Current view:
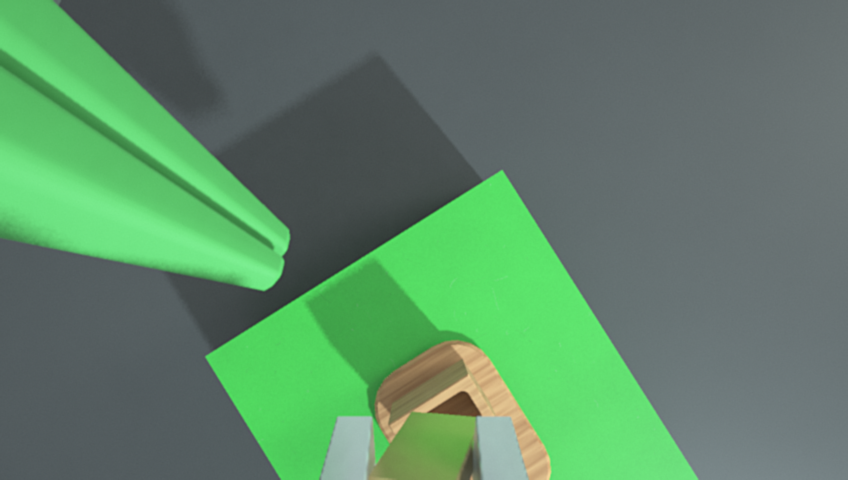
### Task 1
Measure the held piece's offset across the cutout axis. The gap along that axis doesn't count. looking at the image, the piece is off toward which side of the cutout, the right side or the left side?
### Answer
the right side

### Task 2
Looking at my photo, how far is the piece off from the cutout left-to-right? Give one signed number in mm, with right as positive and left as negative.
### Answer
+1 mm

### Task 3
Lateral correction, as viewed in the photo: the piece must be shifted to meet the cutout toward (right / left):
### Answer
Left

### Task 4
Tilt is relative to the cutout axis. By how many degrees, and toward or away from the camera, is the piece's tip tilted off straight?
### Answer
6 degrees, toward the camera.

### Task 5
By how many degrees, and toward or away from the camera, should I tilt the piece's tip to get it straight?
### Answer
6 degrees, away from the camera.

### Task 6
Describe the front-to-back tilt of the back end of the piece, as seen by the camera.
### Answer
Leaning away from the camera

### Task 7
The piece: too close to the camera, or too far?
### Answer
Too close

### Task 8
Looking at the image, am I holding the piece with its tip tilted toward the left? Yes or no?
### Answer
No

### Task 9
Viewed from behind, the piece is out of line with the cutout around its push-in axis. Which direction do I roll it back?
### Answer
Counterclockwise
